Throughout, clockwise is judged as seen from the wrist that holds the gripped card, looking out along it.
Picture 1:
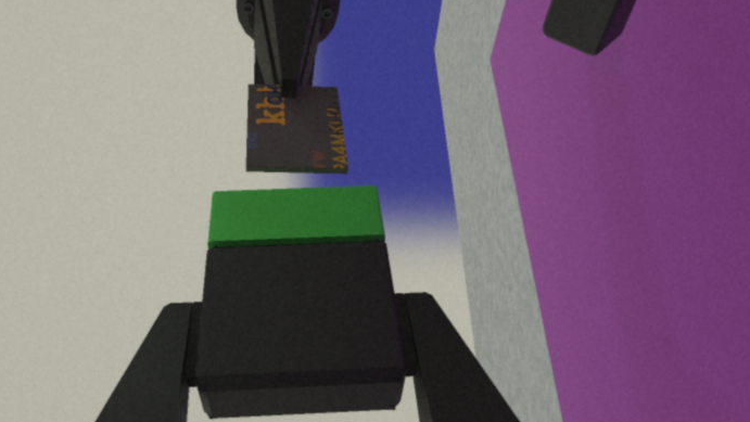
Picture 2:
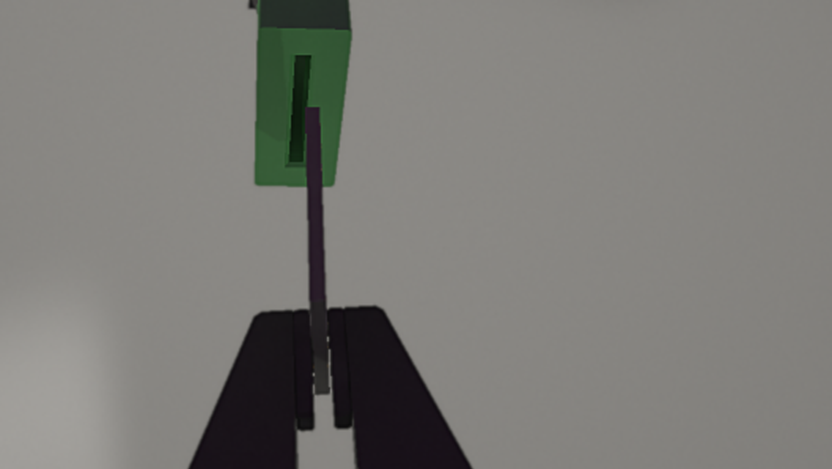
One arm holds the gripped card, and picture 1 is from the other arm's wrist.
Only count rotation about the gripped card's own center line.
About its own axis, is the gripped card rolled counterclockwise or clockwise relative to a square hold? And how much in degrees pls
0 degrees
